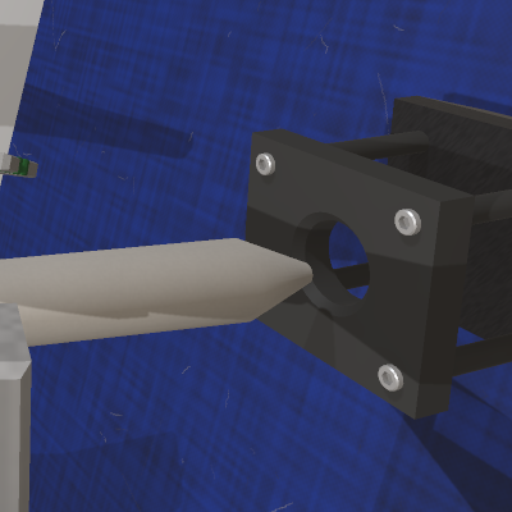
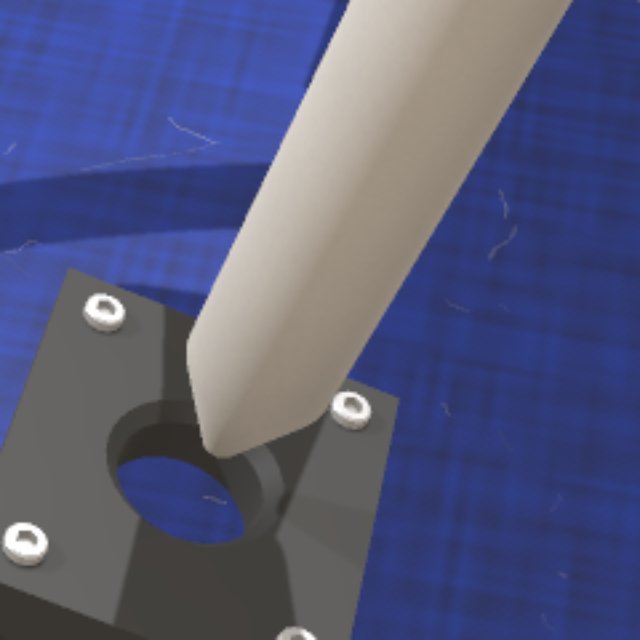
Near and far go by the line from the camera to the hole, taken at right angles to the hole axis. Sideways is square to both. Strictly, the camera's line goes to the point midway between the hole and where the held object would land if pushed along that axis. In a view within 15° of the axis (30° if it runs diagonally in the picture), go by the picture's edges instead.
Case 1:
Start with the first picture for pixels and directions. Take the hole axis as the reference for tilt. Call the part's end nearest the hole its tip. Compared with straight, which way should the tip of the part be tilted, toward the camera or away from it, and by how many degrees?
Away from the camera, 6.6°

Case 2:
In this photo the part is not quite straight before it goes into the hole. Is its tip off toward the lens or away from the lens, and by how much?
Toward the lens, 6.6°

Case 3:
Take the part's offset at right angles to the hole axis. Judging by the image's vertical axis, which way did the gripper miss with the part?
Down

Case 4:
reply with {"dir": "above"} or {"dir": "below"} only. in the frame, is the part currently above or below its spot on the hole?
{"dir": "below"}

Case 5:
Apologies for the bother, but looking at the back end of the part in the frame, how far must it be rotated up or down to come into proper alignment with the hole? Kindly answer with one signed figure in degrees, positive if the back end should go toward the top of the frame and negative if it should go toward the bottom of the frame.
-4.6°

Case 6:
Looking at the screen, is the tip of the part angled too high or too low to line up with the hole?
Too low
